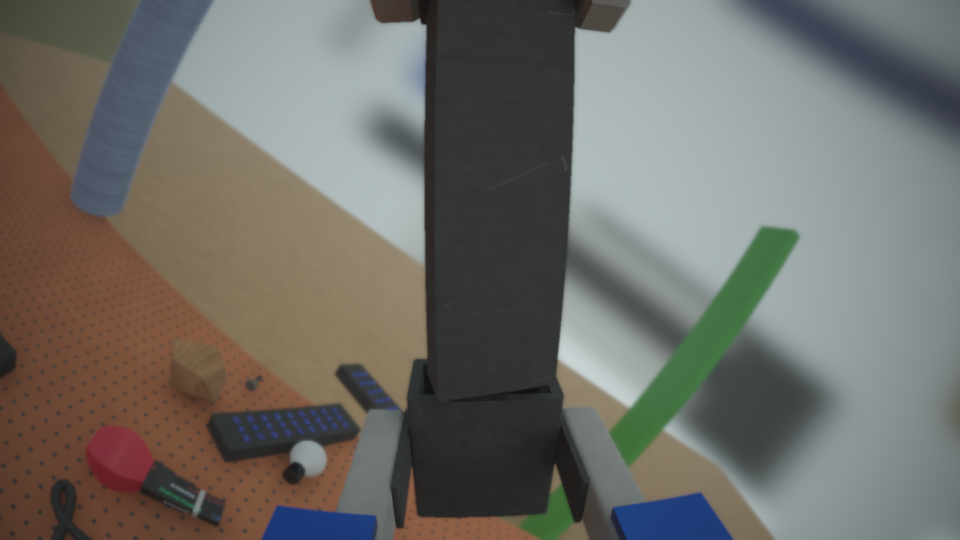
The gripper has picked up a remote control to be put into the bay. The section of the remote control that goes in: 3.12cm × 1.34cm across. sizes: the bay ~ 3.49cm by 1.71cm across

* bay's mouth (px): (484, 378)
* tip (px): (490, 382)
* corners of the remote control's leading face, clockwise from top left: (432, 379), (533, 365), (549, 385), (441, 401)
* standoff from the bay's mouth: 2.2 mm
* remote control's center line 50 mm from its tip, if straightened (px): (496, 189)
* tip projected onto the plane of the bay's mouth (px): (490, 389)
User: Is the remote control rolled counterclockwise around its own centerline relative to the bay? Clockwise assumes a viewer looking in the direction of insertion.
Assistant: yes
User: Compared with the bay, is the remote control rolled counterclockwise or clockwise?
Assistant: counterclockwise
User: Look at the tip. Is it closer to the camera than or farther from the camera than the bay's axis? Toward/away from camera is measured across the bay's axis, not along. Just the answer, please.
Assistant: closer
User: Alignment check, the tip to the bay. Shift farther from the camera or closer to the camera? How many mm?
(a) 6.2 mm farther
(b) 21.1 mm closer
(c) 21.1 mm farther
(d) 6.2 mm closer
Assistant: a
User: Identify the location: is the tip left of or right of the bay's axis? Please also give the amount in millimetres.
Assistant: right, 1.9 mm
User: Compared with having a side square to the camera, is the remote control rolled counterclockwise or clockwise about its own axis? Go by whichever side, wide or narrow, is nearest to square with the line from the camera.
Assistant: counterclockwise
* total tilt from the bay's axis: 0 degrees
